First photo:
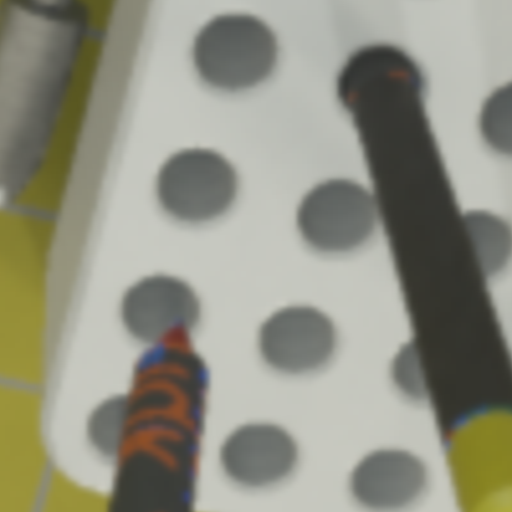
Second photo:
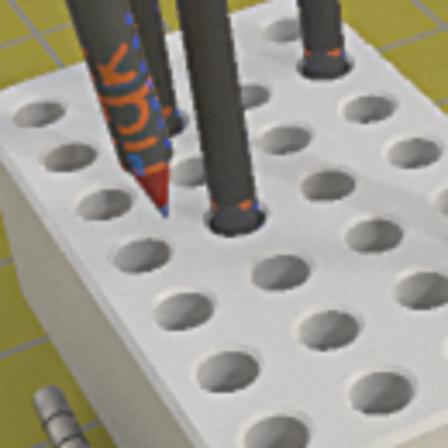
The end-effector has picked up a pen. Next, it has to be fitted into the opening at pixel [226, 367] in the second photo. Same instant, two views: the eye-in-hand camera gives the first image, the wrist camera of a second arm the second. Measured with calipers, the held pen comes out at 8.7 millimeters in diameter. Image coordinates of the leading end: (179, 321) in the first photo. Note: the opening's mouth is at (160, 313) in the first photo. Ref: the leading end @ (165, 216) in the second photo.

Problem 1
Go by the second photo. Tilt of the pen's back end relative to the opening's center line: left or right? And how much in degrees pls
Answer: Left, 5 deg

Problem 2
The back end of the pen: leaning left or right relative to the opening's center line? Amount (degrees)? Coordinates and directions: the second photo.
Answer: Left, 5 deg

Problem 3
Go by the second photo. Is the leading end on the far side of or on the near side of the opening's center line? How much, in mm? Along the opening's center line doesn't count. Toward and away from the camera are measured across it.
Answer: Far side, 11.5 mm

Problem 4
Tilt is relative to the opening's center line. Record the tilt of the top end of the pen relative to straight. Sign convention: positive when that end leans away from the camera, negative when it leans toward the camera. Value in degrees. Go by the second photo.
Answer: -3°

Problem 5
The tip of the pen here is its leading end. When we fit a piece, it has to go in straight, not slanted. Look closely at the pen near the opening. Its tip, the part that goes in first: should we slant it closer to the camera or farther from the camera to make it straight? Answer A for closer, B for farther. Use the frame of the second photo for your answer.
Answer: A
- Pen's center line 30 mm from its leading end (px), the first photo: (158, 464)
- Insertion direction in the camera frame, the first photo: [0.01, -0.47, 0.88]
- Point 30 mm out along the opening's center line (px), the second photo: (201, 221)
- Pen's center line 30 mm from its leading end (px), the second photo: (117, 66)
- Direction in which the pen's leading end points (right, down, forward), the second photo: [0.14, 0.76, 0.63]
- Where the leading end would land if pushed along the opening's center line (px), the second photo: (187, 330)
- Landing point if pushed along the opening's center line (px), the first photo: (172, 227)
